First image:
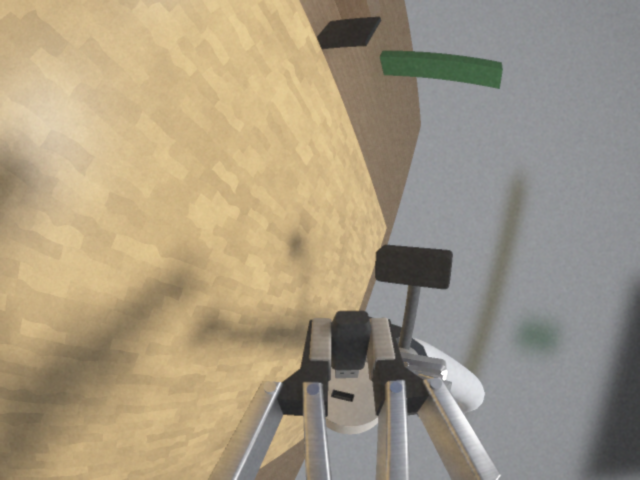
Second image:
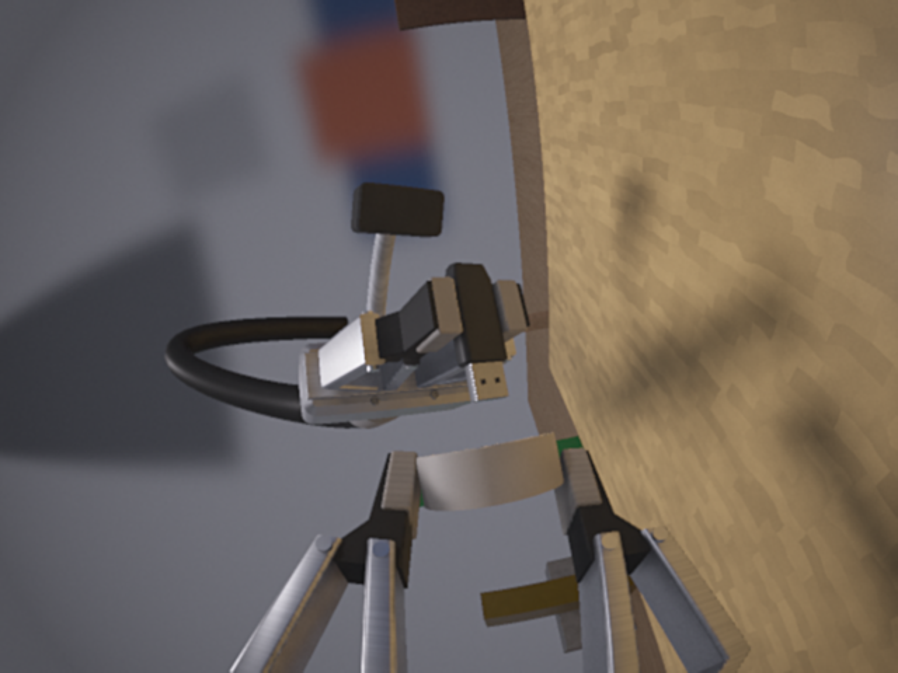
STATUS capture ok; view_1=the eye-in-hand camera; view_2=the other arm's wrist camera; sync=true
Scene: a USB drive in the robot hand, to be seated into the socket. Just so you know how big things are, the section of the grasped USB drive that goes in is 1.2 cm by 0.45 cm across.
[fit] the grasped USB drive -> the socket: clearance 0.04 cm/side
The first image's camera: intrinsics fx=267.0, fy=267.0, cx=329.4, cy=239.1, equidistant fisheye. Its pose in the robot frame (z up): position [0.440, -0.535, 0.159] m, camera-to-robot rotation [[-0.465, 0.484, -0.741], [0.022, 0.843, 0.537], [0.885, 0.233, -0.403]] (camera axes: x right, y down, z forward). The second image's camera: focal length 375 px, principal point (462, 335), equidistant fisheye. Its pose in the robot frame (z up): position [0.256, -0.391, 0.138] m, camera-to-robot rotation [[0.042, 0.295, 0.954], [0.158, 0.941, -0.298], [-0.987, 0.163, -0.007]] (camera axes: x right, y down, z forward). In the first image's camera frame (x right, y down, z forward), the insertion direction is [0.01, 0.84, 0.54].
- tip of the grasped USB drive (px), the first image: (346, 374)
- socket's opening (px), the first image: (342, 395)
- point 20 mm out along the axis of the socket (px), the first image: (344, 380)
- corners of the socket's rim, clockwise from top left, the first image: (333, 389), (354, 394), (352, 402), (330, 397)
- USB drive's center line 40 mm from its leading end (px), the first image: (351, 328)
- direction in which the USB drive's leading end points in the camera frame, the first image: [0.00, 0.85, 0.52]
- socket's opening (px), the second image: (493, 444)
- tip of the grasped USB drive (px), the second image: (490, 399)
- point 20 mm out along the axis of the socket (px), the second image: (482, 386)
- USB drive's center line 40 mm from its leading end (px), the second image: (468, 285)
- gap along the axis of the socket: 14.4 mm
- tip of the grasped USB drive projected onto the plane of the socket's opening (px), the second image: (498, 443)
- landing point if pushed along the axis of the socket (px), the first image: (345, 386)
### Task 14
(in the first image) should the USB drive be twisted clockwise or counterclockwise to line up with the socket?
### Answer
clockwise
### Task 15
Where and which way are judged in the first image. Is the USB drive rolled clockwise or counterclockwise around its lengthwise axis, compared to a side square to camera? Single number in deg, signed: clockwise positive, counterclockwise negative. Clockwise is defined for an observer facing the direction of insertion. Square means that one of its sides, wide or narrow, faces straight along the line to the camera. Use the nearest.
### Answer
-7
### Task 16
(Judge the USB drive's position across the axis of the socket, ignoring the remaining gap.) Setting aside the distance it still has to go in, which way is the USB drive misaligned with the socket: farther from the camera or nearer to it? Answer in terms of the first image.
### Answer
Farther
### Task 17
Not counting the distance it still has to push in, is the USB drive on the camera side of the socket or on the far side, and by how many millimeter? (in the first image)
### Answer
On the far side, 6.3 mm.
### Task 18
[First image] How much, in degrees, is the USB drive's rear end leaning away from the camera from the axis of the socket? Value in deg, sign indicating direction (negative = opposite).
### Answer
1
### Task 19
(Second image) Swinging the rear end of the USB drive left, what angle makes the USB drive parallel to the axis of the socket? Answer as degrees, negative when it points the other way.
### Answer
0
